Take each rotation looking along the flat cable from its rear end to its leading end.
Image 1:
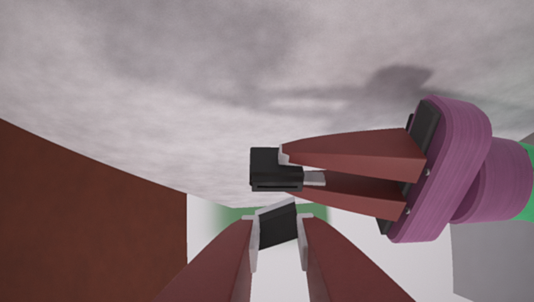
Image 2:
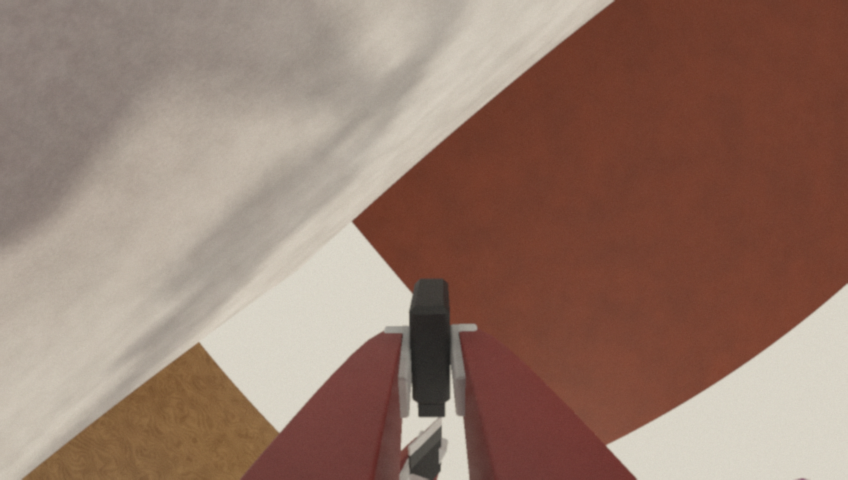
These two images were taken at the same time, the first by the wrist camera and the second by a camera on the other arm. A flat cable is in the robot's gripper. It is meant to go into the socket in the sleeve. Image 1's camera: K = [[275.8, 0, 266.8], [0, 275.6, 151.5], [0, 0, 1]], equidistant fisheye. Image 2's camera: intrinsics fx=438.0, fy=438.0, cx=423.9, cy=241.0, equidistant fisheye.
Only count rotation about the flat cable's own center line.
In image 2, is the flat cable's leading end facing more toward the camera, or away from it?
Toward
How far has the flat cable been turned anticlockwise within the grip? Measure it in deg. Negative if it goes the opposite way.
+23
